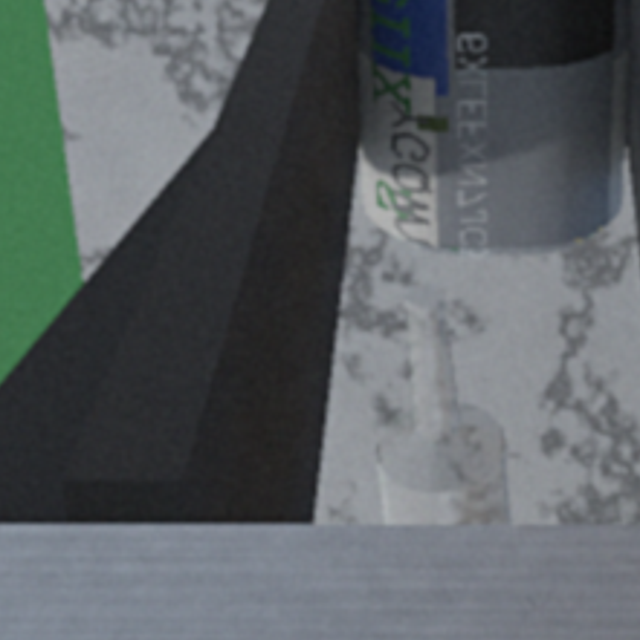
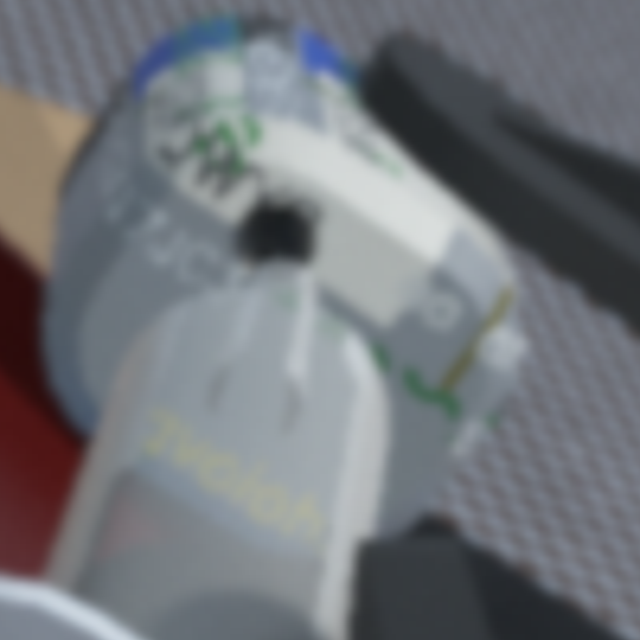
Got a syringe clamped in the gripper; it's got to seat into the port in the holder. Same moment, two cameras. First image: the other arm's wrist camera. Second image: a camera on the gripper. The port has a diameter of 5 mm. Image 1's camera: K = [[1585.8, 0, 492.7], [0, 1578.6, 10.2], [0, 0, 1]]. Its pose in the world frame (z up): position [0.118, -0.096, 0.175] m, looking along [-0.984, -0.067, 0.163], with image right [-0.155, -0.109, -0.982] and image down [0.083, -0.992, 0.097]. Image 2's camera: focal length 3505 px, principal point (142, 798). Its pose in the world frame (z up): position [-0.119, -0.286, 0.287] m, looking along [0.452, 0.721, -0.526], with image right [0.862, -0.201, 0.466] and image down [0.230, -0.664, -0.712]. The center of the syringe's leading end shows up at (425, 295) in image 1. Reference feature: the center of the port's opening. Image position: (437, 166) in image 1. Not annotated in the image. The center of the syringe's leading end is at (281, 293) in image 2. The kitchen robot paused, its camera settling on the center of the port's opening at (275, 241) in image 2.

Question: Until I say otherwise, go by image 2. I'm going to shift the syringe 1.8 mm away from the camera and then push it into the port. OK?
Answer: No. Tilt the syringe's rear end 6° right, pivoting on its leading end. Then make that move, and push it straight in.
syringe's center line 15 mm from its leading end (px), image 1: (437, 410)
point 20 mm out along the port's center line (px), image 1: (440, 343)
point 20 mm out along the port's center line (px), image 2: (286, 355)
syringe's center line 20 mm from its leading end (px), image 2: (249, 420)
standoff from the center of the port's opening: 15.2 mm
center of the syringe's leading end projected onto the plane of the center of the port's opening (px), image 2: (273, 210)
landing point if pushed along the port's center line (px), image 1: (422, 161)

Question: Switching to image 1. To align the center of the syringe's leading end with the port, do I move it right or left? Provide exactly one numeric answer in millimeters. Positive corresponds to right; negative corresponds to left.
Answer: 1.4

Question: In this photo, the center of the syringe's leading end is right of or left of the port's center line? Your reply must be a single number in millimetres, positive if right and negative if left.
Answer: -1.4

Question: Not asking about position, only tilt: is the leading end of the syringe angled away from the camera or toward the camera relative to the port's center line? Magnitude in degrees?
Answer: toward, 5°

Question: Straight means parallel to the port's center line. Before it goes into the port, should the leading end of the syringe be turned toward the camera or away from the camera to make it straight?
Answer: away

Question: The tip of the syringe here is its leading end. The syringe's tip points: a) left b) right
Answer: a
